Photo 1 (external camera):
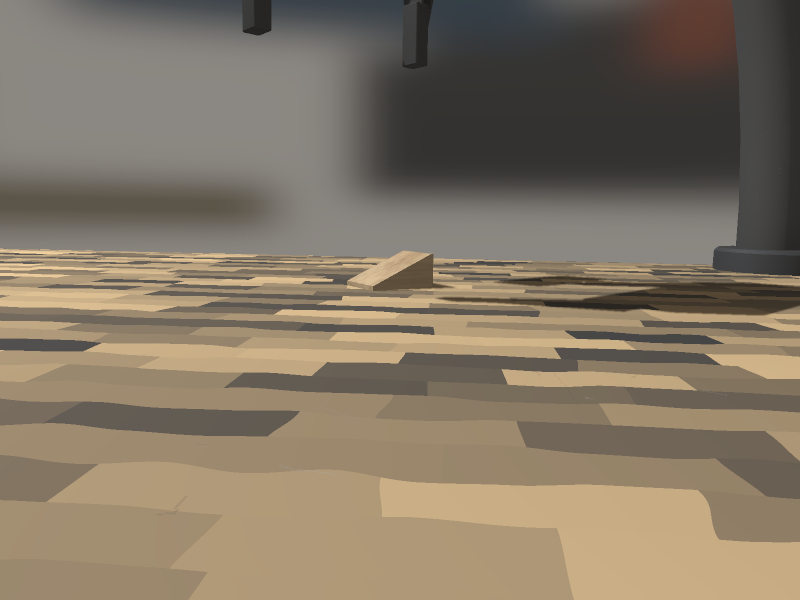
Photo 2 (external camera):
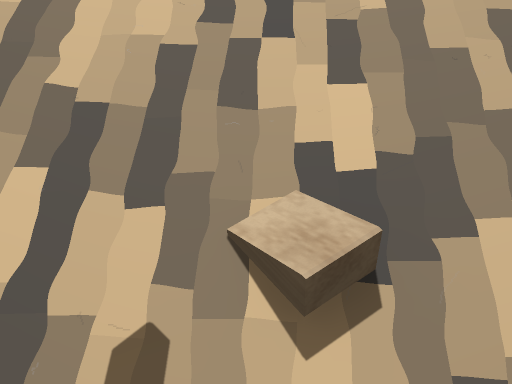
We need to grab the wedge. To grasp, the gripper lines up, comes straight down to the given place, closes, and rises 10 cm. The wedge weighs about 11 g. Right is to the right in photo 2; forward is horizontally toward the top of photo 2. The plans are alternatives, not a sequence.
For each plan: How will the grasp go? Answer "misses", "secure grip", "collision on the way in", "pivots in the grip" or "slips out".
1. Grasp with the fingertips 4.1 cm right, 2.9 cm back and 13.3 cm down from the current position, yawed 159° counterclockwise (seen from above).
misses
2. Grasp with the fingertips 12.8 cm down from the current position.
slips out
